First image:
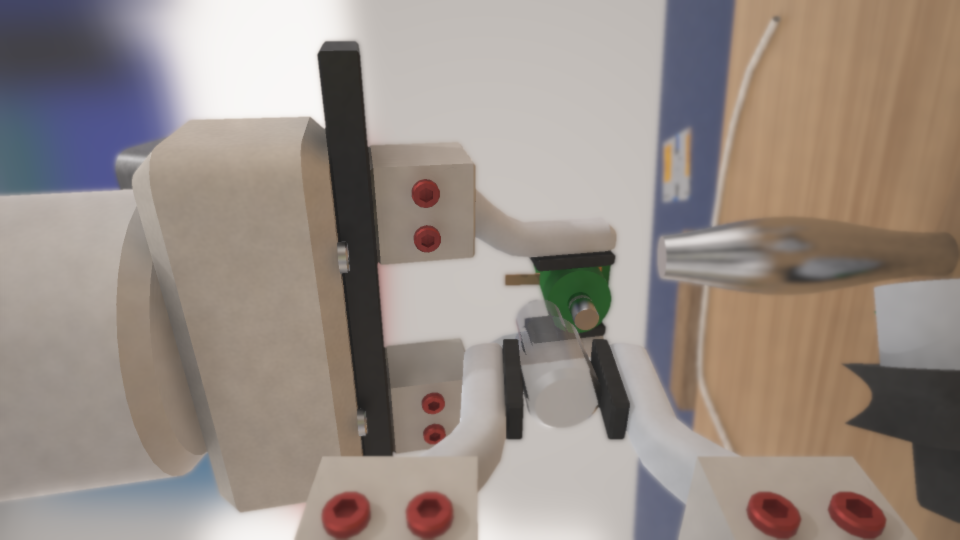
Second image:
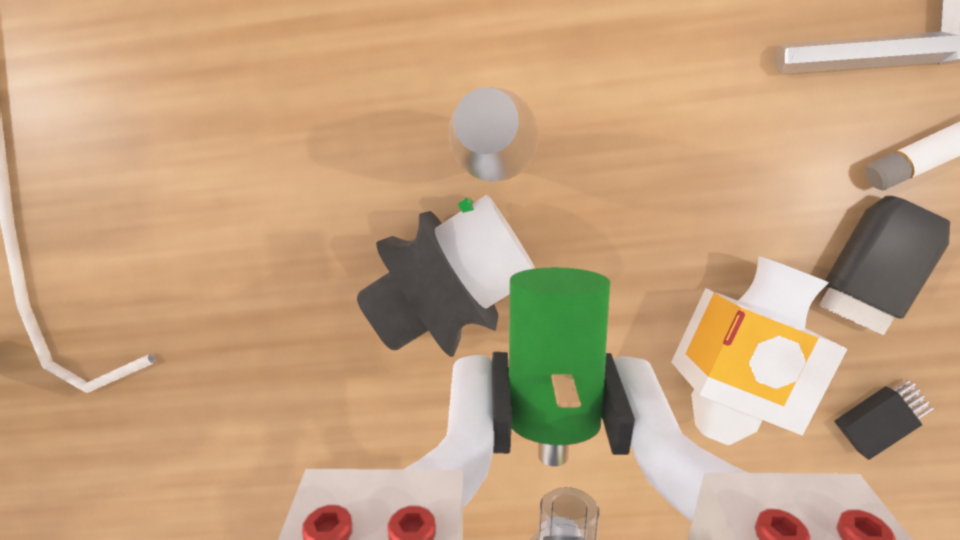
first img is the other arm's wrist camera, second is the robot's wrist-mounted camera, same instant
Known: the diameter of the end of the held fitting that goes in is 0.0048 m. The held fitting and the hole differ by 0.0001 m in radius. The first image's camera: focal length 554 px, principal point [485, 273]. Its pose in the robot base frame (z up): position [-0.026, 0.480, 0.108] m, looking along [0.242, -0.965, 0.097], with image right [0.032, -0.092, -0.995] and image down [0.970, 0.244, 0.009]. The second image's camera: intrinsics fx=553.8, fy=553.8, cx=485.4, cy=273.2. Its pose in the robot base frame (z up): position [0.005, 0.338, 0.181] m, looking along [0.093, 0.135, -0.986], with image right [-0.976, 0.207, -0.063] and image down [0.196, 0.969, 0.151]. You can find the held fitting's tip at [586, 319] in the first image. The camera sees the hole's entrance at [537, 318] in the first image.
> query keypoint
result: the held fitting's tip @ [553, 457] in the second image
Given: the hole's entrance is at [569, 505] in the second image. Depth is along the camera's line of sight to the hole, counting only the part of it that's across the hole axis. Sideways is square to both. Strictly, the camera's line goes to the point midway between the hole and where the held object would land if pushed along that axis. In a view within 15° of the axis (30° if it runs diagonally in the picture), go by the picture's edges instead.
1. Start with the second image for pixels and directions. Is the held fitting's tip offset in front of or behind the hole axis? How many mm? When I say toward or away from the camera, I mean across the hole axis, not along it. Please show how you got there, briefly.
The second image: tip at [553, 457], hole at [569, 505]
The first image: tip at [586, 319], hole at [537, 318]
Let g be the gap along the axis, d the offset away from the second image's camera, and s the offset to the right in the second image
s ≈ -2.9 mm
In the second image it looks 6.6 mm out along the axis: 0.76 g + 0.65 d + 0.01 s = 6.6
In the first image it looks 8.6 mm across the axis (right is positive): 0.99 d + 0.15 s = 8.6
Solving: g = 0.9 mm, d = 9.1 mm
=> 9.1 mm behind

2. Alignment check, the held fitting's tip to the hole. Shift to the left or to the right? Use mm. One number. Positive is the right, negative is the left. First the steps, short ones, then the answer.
Tip at [553, 457], hole at [569, 505]
Gap along the axis ≈ 0.9 mm
Pushed straight in, it lands at [552, 462]
Its miss has a component of 19.8 px to the left
Scale that way ≈ 6.76 px/mm
Offset = 19.8 / 6.76 = 2.9 mm
=> +2.9

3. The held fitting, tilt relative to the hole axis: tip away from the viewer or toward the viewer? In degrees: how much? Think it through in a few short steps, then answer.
Tip at [553, 457]
20 mm back along its center line: [557, 340]
If it were straight, that would be at [559, 342]
The difference has a component of 1.7 px away from the viewer
At about 2.92 px/mm, that's 1.7 / 2.92 = 0.6 mm
Its back end leans asin(0.6 / 20) = 2° that way, so its tip points toward the viewer
=> 2° toward

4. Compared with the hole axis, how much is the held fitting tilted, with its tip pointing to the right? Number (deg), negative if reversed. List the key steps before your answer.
Tip at [553, 457]
20 mm back along its center line: [557, 340]
If it were straight, that would be at [559, 342]
The difference has a component of 2.8 px to the left
At about 6.88 px/mm, that's 2.8 / 6.88 = 0.4 mm
Its back end leans asin(0.4 / 20) = 1° that way, so its tip points to the right
=> +1
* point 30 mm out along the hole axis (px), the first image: [515, 250]
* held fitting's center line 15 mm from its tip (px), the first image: [571, 283]
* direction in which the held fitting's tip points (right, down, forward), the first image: [0.06, 0.44, -0.90]
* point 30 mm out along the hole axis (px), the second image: [584, 309]
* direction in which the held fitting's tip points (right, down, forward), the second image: [0.00, 0.96, 0.29]
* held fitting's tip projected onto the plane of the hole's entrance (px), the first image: [587, 322]

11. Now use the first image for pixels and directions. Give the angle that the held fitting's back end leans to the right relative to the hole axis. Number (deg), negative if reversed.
+1
